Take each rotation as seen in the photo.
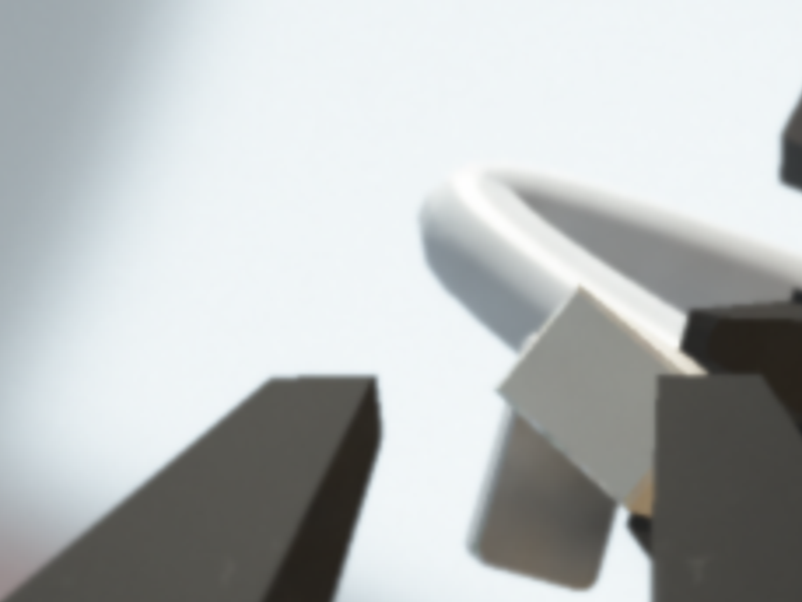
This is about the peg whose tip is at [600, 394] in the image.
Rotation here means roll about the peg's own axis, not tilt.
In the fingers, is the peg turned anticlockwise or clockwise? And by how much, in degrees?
clockwise, 24 deg
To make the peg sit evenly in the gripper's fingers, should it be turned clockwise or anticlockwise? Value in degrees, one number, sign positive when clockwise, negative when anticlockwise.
-24
